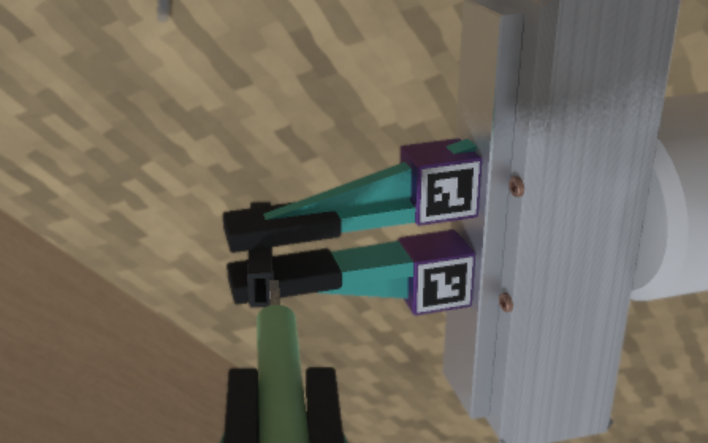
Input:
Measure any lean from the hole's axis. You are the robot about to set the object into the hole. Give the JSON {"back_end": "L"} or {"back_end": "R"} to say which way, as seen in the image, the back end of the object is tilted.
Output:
{"back_end": "R"}

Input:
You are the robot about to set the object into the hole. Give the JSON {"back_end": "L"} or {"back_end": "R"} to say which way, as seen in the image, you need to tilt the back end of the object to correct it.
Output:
{"back_end": "L"}

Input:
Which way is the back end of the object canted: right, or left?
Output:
It's canted right.

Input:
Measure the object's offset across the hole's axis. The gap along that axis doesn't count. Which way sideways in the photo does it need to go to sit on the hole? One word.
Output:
left

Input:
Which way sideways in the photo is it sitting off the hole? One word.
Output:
right
